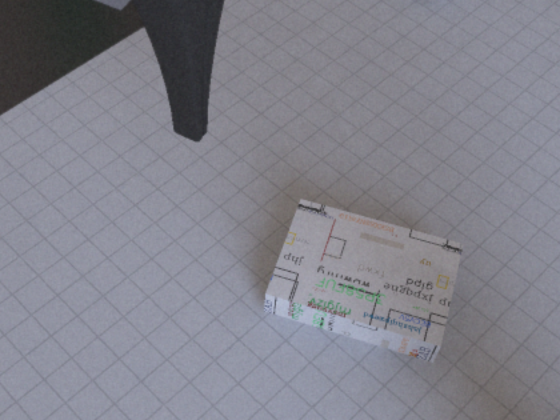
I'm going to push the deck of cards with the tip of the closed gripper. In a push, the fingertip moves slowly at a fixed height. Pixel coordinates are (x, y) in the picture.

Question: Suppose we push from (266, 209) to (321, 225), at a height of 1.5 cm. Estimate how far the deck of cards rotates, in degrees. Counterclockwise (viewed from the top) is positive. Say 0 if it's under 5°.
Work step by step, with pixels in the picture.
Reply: In the picture, it goes mostly right.
The center of mass is at (364, 277). Projected to the push's height, it's at (365, 272).
The push's line passes above the center of mass.
Pushing right, above the center of mass, turns it clockwise.
Answer: -11
